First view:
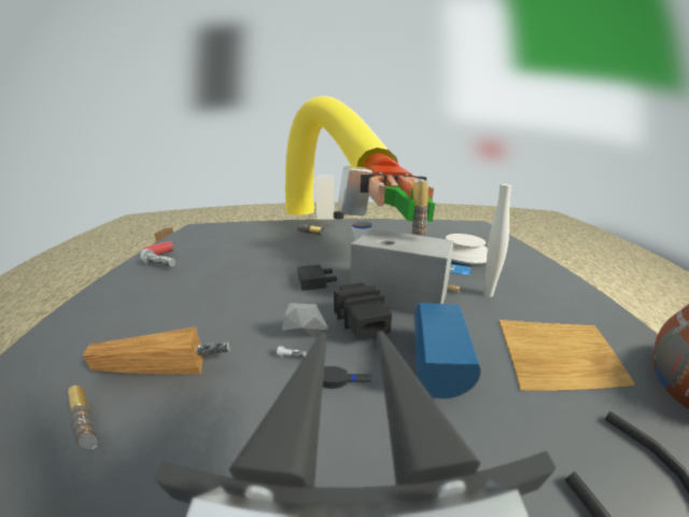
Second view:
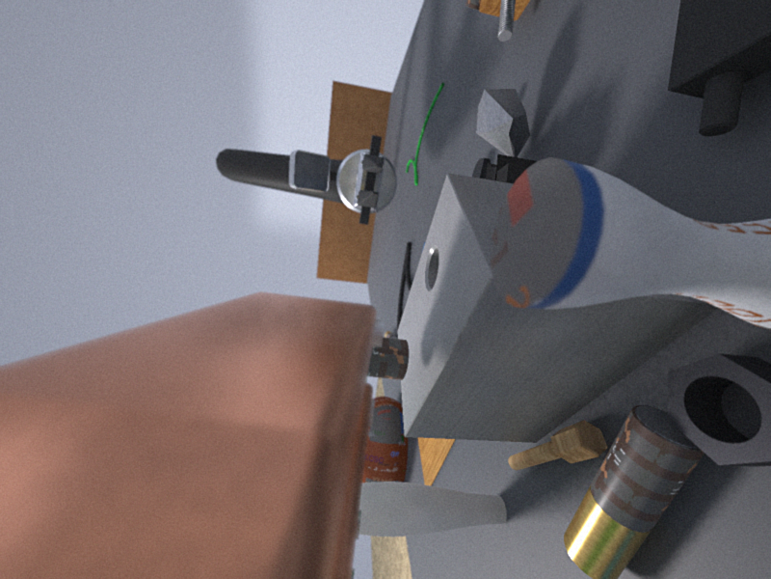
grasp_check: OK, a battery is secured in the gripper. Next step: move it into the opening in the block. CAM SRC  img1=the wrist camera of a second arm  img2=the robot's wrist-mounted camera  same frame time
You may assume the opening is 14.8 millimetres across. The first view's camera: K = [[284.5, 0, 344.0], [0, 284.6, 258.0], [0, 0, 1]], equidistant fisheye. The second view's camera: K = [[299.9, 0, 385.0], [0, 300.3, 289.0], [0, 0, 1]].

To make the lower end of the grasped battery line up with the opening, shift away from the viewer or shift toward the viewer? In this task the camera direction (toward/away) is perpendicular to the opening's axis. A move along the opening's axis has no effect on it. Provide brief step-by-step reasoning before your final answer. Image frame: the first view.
The first view: leading end at (419,233), opening at (386,242)
The second view: leading end at (404,359), opening at (431,268)
Let g be the gap along the axis, d the offset away from the first view's camera, and s the offset to the right in the first view
s ≈ 30.1 mm
In the first view it looks 9.9 mm out along the axis: 0.95 g + 0.3 d - 0.02 s = 9.9
In the second view it looks 5.3 mm out along the axis: 0.96 g - 0.25 d + 0.11 s = 5.3
Solving: g = 6.1 mm, d = 15.6 mm
Answer: Toward
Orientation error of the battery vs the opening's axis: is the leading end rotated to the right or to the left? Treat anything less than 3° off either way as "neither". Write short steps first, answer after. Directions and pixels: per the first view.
Leading end at (419,233)
50 mm back along its center line: (420,180)
If it were straight, that would be at (422,181)
The difference has a component of 1.9 px to the left
At about 1.09 px/mm, that's 1.9 / 1.09 = 1.7 mm
Its rear end leans asin(1.7 / 50) = 2° that way, so its leading end points to the right
Answer: neither
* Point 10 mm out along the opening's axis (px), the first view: (387,231)
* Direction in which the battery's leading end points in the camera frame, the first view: [0.04, 0.93, 0.36]
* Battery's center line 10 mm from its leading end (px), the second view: (377,356)
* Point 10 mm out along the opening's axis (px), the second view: (404,264)
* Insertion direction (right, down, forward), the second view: [0.99, 0.11, 0.13]
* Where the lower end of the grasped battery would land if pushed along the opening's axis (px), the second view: (420,361)
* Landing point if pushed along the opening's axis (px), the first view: (418,239)
